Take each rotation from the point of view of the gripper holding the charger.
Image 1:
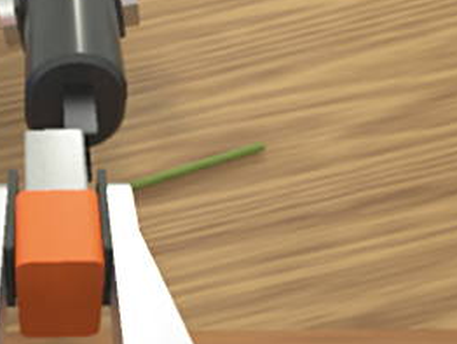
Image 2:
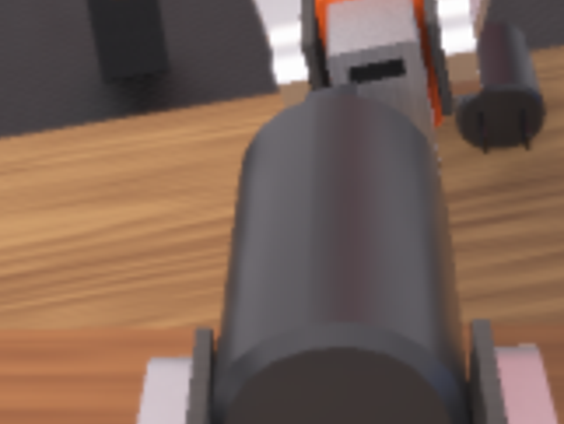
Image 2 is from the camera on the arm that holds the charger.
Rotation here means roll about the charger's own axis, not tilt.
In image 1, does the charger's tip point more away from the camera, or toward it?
Toward
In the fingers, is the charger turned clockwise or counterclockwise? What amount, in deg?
Counterclockwise, 12.1°
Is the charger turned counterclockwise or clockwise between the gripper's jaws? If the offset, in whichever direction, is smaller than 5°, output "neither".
Counterclockwise
